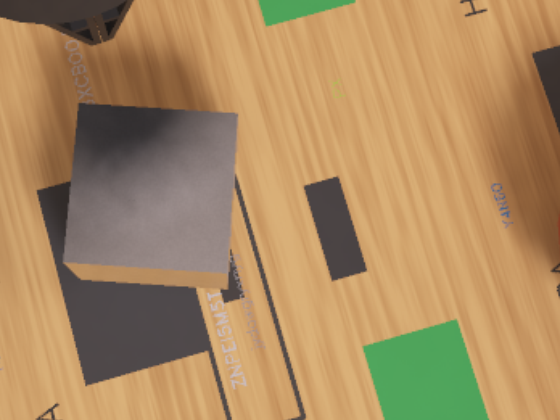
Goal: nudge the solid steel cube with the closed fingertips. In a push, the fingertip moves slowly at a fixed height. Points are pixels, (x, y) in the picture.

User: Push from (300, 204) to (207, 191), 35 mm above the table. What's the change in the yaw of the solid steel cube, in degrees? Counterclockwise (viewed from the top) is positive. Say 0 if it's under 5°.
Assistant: 0
